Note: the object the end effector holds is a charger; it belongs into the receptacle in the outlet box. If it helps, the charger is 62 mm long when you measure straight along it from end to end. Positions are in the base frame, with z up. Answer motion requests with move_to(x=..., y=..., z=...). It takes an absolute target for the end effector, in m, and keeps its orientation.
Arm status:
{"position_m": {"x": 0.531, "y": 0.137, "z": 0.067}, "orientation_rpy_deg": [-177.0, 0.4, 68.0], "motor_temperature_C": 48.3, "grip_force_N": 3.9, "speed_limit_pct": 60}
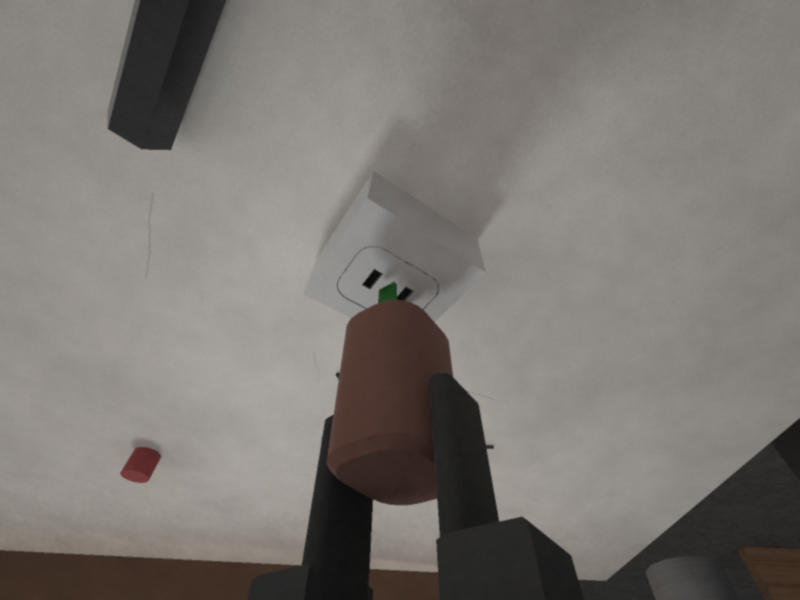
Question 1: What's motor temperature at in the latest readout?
48.3 C
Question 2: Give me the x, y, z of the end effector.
{"x": 0.531, "y": 0.137, "z": 0.067}
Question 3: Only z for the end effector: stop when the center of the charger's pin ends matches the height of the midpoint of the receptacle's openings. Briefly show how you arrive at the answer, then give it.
Now at {"x": 0.531, "y": 0.137, "z": 0.067}
Move by {"x": 0.000, "y": 0.000, "z": -0.003}
x: 0.531 + 0.000 = 0.531
y: 0.137 + 0.000 = 0.137
z: 0.067 - 0.003 = 0.064
So: move_to(x=0.531, y=0.137, z=0.064)
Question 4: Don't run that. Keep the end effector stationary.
move_to(x=0.531, y=0.137, z=0.067)
